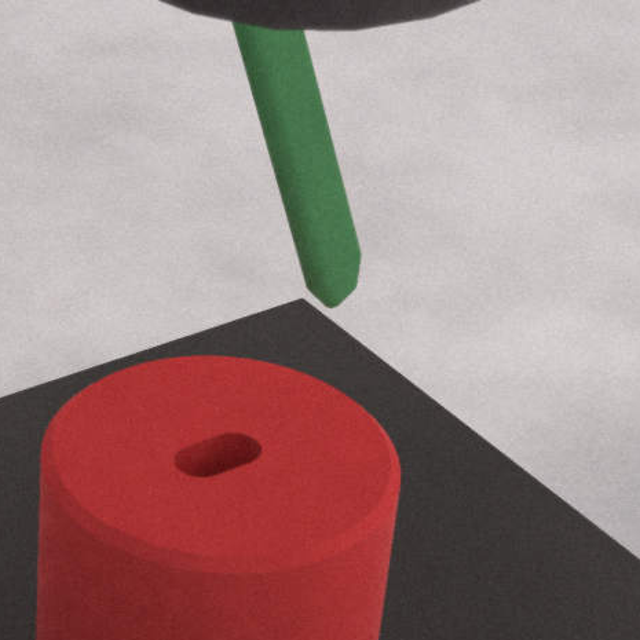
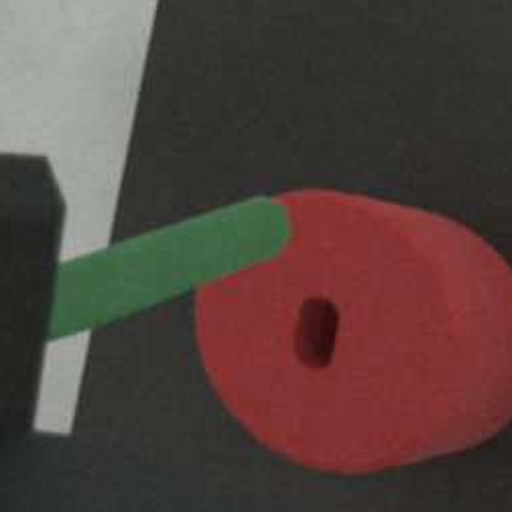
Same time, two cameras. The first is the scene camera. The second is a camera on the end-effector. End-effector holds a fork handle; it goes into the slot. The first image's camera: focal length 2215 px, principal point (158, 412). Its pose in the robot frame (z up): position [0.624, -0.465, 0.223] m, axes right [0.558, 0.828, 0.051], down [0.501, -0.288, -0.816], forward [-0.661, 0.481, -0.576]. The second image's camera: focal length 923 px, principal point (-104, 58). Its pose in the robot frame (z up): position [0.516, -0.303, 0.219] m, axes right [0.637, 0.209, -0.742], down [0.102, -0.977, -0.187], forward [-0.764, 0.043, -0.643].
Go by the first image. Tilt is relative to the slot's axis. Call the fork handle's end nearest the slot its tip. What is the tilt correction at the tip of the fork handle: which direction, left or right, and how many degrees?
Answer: Left, 17°
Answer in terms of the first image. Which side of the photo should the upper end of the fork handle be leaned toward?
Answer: The right.
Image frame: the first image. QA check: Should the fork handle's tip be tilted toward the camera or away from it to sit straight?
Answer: The tip should be tilted 8° toward the camera.
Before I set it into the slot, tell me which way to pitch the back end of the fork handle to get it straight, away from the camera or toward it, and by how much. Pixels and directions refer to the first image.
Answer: Away from the camera by 8°
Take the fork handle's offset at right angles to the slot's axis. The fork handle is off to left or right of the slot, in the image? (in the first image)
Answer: Right
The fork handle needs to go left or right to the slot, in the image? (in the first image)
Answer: Left
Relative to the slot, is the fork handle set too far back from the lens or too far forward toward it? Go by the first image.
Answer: Too far back from the lens, 12 mm.
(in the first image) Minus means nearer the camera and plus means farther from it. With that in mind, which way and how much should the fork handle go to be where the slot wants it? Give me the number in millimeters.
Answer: -12 mm
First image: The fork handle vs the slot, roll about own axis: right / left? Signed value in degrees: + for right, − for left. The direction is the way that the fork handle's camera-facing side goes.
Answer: +15
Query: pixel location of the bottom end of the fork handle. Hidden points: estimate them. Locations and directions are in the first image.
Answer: (340, 294)
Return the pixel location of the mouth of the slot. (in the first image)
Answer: (217, 454)
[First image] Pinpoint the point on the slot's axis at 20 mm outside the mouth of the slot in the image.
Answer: (228, 320)
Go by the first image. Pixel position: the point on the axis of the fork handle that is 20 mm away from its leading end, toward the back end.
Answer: (306, 166)
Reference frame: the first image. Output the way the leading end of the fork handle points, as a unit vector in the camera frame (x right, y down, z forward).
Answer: [0.26, 0.73, 0.64]
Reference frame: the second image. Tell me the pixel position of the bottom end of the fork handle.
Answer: (282, 220)
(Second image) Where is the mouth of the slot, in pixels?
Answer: (315, 332)
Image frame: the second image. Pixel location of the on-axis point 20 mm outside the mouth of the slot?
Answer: (256, 333)
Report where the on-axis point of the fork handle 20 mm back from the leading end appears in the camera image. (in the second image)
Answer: (199, 250)
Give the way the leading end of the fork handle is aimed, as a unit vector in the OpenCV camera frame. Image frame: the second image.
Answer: [0.82, -0.12, 0.56]
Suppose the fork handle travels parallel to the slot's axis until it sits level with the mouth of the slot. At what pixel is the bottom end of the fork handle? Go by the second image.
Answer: (333, 228)
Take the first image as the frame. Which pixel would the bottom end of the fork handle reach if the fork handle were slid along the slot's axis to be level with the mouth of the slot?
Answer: (326, 412)
